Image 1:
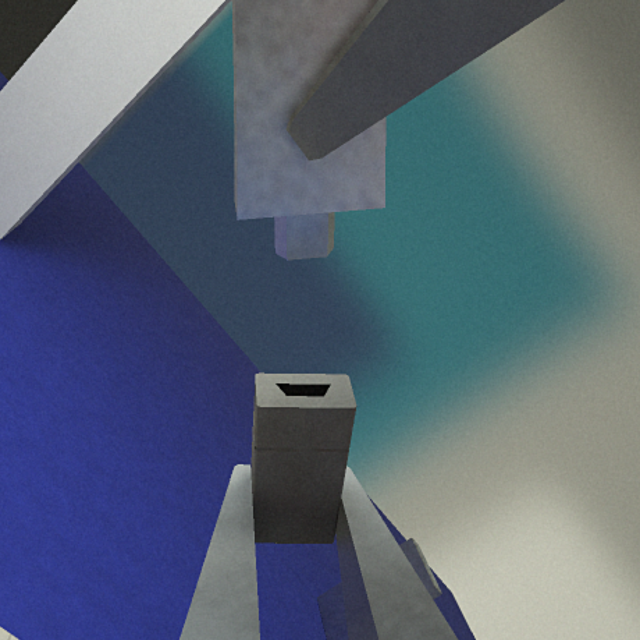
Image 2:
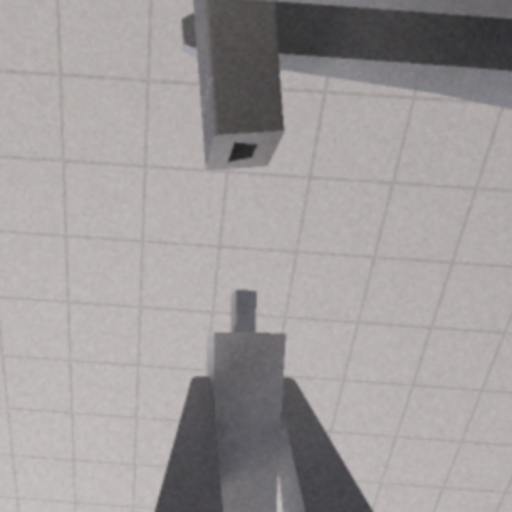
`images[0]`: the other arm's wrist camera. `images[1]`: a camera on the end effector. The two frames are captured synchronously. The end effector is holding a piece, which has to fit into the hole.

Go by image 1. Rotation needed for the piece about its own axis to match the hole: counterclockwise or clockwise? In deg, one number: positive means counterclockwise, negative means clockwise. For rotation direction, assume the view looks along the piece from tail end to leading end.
-2
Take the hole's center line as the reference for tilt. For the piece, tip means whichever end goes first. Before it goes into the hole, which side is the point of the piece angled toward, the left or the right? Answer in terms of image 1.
It's angled toward the right.
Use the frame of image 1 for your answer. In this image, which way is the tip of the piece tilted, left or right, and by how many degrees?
Right, 5 degrees
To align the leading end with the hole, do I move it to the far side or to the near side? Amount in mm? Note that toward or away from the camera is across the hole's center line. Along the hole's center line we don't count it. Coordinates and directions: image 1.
0.8 mm to the near side
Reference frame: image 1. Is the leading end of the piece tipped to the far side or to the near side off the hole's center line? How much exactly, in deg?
4° to the near side
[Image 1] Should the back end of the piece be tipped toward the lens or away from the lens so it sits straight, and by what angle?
Toward the lens, 4°
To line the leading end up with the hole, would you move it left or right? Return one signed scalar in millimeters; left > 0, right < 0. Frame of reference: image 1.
-1.4
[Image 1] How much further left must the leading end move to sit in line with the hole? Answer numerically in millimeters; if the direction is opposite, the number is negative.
-1.4
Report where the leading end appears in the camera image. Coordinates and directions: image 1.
(305, 255)
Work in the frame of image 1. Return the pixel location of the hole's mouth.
(304, 390)
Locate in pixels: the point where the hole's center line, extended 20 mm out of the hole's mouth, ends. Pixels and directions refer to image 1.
(320, 229)
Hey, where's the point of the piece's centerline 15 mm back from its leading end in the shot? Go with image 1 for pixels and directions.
(306, 98)
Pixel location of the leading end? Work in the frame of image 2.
(244, 291)
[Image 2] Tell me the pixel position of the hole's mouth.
(242, 151)
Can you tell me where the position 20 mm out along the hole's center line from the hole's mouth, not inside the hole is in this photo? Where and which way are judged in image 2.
(254, 315)
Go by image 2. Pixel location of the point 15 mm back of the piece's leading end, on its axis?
(241, 413)
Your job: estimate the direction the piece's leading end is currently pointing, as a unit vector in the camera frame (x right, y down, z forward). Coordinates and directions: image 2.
[0.01, -1.00, -0.08]
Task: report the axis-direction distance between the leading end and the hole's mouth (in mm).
16.8
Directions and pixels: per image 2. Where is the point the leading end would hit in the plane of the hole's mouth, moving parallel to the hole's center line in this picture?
(233, 155)
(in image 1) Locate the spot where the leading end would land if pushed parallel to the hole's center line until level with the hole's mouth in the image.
(294, 386)
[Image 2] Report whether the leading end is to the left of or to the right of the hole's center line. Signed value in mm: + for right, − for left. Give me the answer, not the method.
-1.1
